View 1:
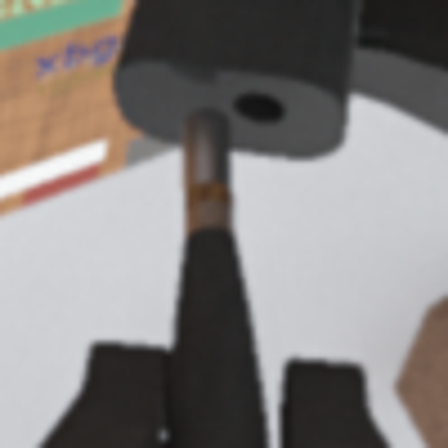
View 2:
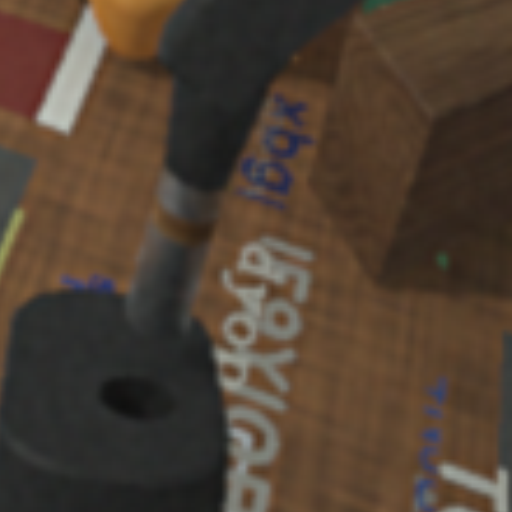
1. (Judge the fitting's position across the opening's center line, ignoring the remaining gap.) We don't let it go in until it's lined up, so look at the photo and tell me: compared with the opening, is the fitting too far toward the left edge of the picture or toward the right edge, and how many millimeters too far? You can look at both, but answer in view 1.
Toward the left edge, 6.4 mm
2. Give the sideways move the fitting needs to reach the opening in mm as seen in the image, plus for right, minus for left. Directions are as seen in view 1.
+6.4 mm
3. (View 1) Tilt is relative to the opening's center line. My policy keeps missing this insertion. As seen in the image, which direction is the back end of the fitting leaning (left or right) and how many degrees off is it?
Right, 12 degrees
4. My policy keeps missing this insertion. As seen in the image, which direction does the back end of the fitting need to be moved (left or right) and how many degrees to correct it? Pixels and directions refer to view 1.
Left, 12 degrees
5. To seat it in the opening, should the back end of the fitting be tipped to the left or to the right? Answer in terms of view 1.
left
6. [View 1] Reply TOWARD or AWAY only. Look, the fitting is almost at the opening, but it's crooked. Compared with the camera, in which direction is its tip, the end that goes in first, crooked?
AWAY
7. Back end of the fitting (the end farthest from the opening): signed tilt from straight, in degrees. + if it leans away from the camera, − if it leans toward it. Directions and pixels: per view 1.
-11°
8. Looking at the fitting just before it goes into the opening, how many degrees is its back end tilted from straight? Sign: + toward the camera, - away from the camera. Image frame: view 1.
+11°
